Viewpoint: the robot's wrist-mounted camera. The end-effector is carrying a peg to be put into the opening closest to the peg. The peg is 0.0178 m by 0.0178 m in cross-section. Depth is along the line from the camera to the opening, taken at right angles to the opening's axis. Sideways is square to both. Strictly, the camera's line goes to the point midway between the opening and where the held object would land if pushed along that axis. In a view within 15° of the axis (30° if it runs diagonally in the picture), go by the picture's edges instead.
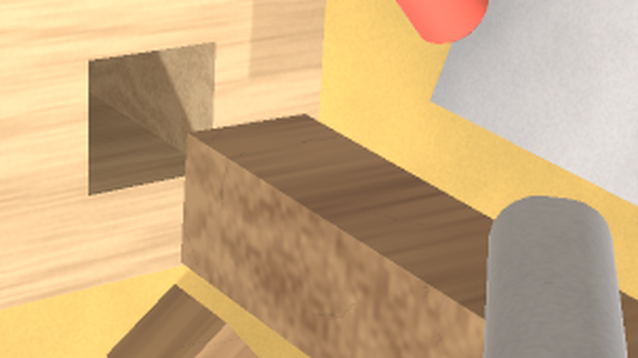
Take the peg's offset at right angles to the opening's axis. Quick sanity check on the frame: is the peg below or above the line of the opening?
Below
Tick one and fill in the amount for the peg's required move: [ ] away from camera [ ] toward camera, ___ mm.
Toward camera, 4.7 mm
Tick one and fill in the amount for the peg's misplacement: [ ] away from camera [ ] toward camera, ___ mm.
Away from camera, 4.7 mm
